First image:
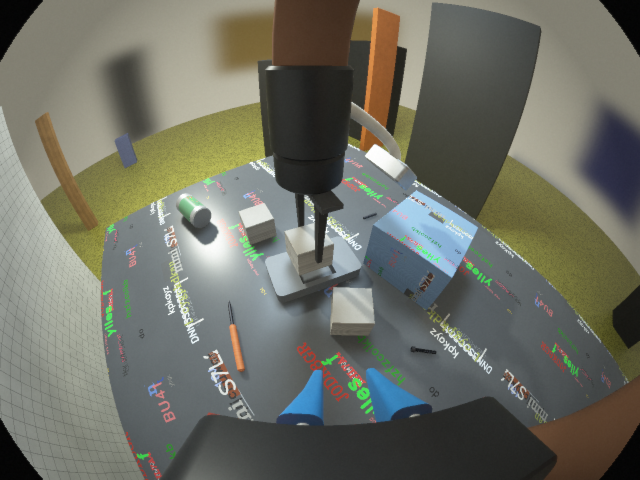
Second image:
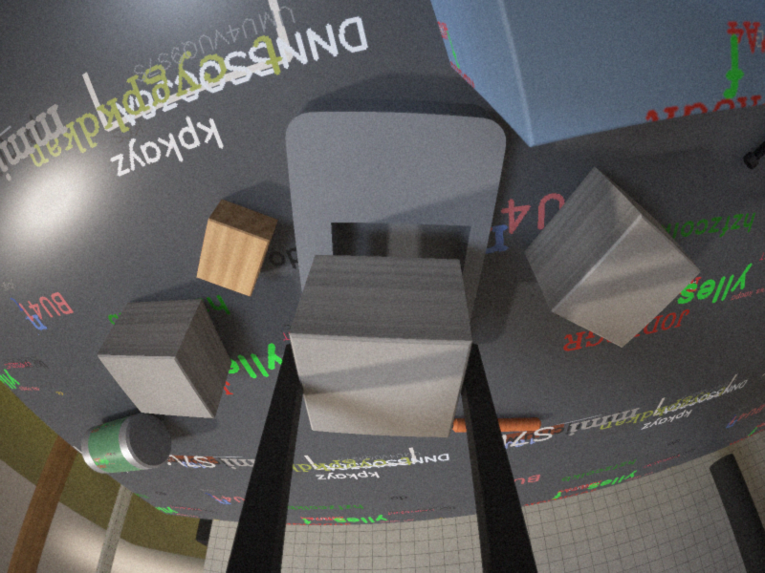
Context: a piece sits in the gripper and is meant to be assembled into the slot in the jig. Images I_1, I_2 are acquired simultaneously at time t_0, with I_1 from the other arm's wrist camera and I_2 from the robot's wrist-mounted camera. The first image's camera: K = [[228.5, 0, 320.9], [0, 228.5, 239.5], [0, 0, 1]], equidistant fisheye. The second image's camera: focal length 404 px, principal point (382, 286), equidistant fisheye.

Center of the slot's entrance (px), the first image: (313, 265)
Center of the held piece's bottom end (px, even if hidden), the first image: (308, 258)
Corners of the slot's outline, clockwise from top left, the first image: (291, 257), (322, 248), (336, 272), (303, 284)
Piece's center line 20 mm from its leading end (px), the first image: (308, 248)
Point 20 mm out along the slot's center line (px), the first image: (313, 256)
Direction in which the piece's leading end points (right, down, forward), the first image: [-0.03, 0.74, 0.67]
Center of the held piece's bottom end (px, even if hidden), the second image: (386, 309)
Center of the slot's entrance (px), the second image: (398, 278)
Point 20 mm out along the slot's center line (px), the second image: (399, 313)
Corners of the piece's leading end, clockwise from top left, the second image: (318, 255), (456, 260), (442, 354), (329, 349)
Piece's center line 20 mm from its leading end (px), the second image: (383, 348)
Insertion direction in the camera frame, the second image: [0.00, -0.64, 0.77]
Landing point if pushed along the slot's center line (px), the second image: (386, 288)
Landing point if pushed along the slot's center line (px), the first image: (308, 263)
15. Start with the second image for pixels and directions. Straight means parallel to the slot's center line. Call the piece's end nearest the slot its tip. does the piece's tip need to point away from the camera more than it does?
no
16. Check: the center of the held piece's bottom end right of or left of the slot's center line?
Left
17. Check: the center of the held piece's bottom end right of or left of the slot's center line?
Left
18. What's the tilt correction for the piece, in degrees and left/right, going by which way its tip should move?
3° left
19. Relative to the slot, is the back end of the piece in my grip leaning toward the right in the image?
No
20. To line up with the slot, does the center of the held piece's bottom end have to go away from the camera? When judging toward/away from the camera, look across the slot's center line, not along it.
No
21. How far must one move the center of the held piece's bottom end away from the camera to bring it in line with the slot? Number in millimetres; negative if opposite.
-5
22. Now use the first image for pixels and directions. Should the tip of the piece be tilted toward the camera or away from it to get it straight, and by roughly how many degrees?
Away from the camera, 4°
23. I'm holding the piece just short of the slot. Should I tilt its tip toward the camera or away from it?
Away from the camera.
